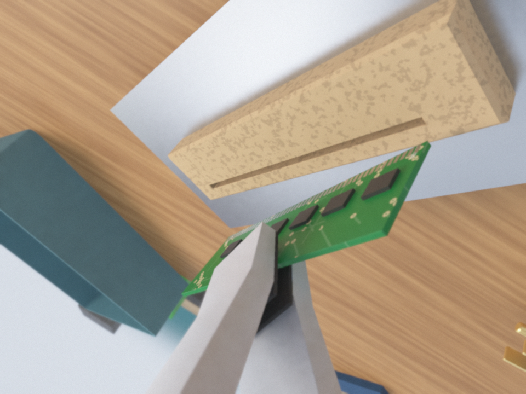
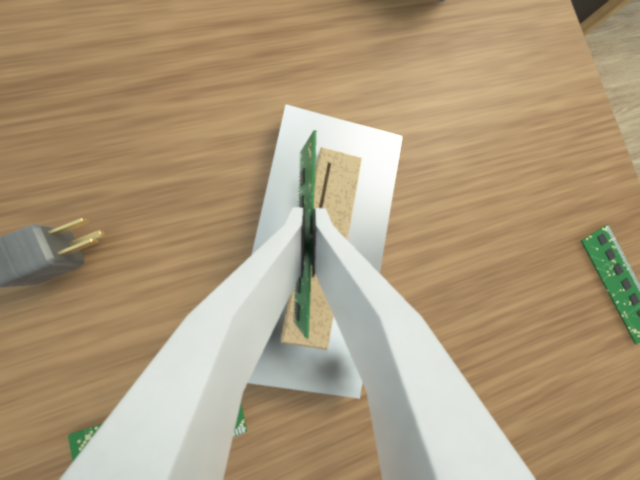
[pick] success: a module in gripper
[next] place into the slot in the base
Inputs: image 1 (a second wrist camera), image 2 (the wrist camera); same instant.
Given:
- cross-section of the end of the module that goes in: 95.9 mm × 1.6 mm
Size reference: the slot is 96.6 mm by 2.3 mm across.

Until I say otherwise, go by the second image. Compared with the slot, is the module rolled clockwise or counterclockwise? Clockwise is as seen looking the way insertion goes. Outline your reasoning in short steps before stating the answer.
Across its leading end, its midline runs from (294, 316) to (300, 156)
Matched to the slot, that would run from (280, 315) to (313, 159)
So it's rolled about 10° counterclockwise
Final answer: Counterclockwise
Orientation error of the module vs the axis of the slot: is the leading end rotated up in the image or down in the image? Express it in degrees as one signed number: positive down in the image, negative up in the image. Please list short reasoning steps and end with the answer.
Leading end at (297, 235)
30 mm back along its center line: (310, 232)
If it were straight, that would be at (302, 227)
The difference has a component of 4.9 px down in the image
At about 2.14 px/mm, that's 4.9 / 2.14 = 2.3 mm
Its tail end leans asin(2.3 / 30) = 4° that way, so its leading end points up in the image
Final answer: -4
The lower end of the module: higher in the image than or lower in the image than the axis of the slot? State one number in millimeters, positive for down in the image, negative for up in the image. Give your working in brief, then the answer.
Leading end at (297, 235), slot at (314, 236)
Gap along the axis ≈ 8.9 mm
Pushed straight in, it lands at (296, 237)
Its miss has a component of 0.9 px down in the image
Scale that way ≈ 1.64 px/mm
Offset = 0.9 / 1.64 = 0.5 mm
Final answer: +0.5
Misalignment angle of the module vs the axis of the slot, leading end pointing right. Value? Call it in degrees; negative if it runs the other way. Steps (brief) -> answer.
Leading end at (297, 235)
30 mm back along its center line: (310, 232)
If it were straight, that would be at (302, 227)
The difference has a component of 7.9 px right
At about 2.15 px/mm, that's 7.9 / 2.15 = 3.7 mm
Its tail end leans asin(3.7 / 30) = 7° that way, so its leading end points left
Final answer: -7
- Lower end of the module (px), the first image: (301, 203)
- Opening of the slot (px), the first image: (288, 163)
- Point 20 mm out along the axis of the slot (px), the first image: (259, 207)
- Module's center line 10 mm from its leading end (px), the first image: (287, 223)
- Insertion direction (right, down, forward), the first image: [0.46, -0.72, 0.52]
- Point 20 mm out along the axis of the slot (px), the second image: (320, 232)
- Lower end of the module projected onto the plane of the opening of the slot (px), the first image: (312, 184)
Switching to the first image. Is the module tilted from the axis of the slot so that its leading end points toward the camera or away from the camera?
Away
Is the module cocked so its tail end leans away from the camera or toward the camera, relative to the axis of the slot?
Toward
